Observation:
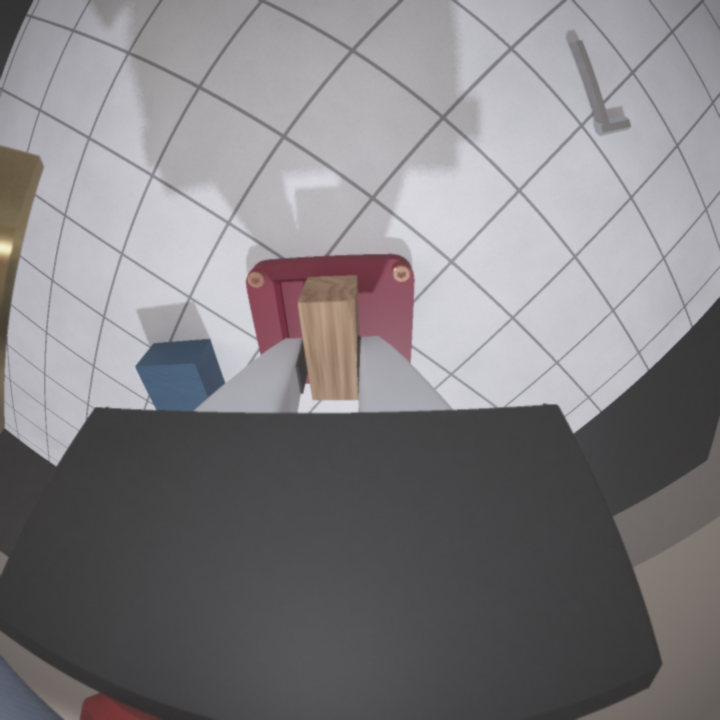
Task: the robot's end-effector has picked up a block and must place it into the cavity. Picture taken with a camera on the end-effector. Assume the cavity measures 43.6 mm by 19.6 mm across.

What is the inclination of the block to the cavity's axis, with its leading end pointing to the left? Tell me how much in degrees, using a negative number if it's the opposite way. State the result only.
0
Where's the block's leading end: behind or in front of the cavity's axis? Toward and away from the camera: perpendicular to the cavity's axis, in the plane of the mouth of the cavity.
in front
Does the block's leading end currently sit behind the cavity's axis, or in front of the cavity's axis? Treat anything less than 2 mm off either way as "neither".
in front
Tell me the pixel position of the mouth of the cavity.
(307, 330)
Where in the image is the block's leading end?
(336, 324)
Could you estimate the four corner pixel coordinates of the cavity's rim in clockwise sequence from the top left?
(278, 284), (326, 281), (334, 370), (292, 371)
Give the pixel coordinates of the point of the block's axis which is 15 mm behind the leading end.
(333, 344)
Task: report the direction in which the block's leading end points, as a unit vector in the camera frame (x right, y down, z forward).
[0.01, -0.58, 0.81]
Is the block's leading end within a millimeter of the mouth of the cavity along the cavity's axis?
no
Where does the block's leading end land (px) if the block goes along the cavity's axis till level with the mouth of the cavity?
(336, 320)
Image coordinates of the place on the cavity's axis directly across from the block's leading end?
(306, 334)
